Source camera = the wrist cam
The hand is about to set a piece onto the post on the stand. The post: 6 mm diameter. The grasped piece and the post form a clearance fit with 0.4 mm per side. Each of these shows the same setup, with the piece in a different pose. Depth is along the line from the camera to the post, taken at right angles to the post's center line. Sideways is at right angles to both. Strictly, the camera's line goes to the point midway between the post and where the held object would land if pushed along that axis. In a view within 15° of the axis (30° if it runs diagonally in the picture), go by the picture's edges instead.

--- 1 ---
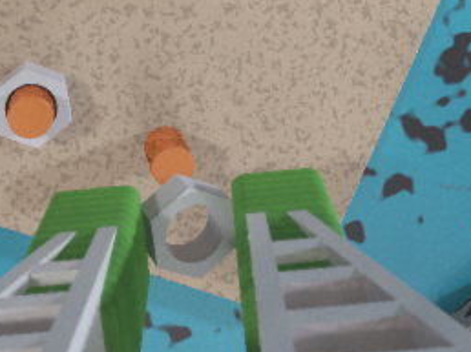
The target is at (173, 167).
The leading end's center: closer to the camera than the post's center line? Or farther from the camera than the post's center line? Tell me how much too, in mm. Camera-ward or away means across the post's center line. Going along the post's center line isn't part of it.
Farther, 1 mm
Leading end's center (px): (180, 217)

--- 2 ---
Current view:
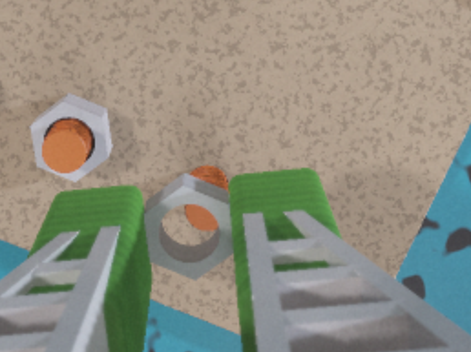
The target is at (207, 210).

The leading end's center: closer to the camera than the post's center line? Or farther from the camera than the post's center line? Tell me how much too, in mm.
Closer, 3 mm

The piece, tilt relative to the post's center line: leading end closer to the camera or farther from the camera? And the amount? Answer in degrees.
Farther, 2 degrees
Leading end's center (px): (190, 217)

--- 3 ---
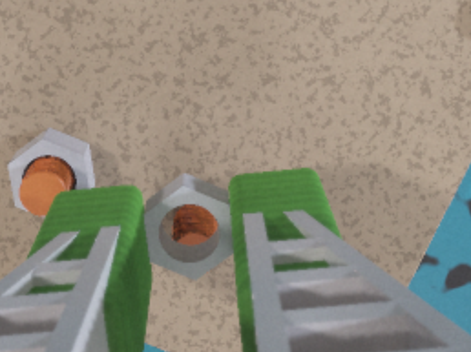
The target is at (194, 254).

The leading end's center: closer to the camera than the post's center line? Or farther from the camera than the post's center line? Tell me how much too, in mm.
Closer, 6 mm

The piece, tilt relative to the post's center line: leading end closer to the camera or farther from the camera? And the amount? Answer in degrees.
Farther, 3 degrees
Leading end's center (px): (190, 217)

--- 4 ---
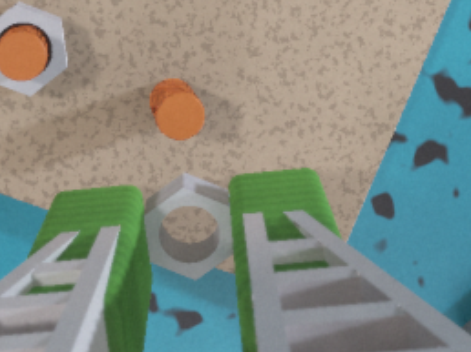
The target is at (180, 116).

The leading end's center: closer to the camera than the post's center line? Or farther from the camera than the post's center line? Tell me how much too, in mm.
Farther, 11 mm
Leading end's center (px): (190, 215)

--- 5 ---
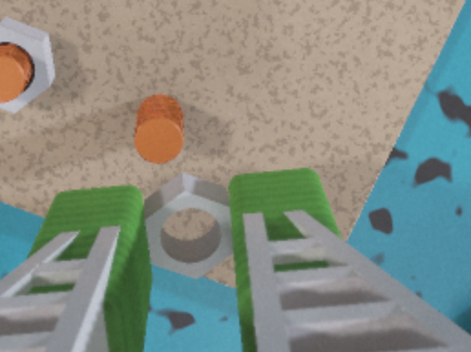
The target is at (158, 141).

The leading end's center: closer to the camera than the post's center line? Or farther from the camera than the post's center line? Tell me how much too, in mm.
Farther, 8 mm

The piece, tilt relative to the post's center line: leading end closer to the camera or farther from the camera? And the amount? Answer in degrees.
Closer, 3 degrees
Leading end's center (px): (187, 214)

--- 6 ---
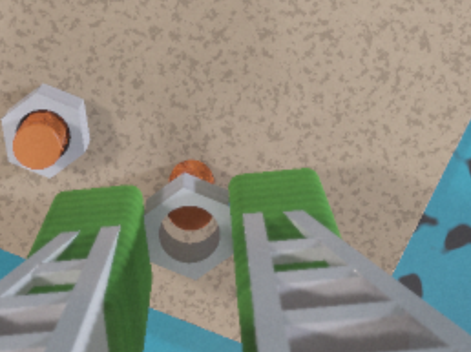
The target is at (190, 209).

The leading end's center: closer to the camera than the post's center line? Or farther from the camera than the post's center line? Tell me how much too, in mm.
0 mm

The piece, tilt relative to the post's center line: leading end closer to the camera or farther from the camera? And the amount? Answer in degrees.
0 degrees
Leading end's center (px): (190, 215)

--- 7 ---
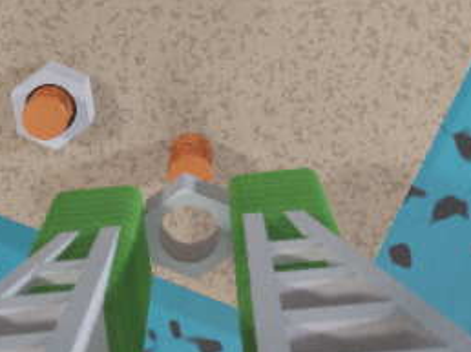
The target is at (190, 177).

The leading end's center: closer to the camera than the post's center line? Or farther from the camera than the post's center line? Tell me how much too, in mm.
Farther, 2 mm

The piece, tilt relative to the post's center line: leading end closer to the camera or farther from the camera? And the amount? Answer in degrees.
0 degrees
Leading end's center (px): (190, 216)

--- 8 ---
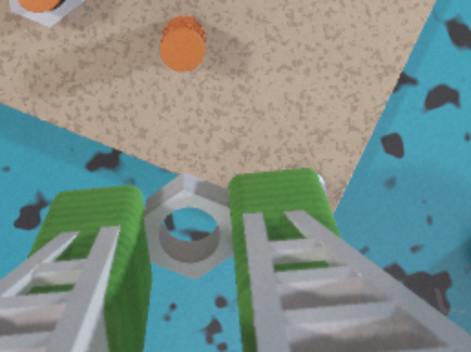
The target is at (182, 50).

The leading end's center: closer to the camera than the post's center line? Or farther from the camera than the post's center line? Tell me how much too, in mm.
Farther, 17 mm

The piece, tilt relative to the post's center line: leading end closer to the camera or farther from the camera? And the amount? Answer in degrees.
Closer, 3 degrees
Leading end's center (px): (190, 214)
